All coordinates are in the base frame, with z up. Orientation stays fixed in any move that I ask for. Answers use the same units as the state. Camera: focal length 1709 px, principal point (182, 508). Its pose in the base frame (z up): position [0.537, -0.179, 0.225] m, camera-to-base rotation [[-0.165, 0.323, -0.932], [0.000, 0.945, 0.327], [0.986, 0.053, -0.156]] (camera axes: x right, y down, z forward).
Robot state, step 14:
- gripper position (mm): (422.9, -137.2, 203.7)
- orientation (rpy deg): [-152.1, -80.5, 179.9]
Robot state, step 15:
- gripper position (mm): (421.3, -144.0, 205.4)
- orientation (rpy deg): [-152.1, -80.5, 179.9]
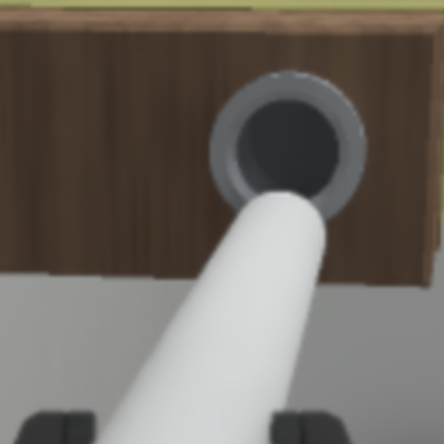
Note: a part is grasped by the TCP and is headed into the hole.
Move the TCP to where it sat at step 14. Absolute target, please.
(422.9, -137.2, 203.7)
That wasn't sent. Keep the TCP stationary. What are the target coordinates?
(421.3, -144.0, 205.4)
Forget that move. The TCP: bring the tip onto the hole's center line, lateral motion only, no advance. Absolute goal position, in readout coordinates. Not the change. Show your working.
Now at (421.3, -144.0, 205.4)
Move by (0.0, -10.2, 0.3)
x: 421.3 + 0.0 = 421.3
y: -144.0 - 10.2 = -154.2
z: 205.4 + 0.3 = 205.7
=> (421.3, -154.2, 205.7)
